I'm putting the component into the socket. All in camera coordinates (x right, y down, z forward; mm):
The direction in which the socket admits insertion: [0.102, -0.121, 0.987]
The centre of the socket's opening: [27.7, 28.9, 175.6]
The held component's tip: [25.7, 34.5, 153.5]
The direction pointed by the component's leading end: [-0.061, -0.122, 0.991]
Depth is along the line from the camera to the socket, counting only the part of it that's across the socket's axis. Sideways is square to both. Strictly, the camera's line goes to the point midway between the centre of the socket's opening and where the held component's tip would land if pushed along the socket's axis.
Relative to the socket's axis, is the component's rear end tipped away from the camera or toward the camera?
away
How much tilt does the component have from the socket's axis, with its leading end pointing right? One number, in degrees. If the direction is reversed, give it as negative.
-9.1
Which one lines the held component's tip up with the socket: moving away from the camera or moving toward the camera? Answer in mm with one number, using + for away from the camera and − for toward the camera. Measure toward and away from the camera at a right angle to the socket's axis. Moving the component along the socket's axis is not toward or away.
-2.9
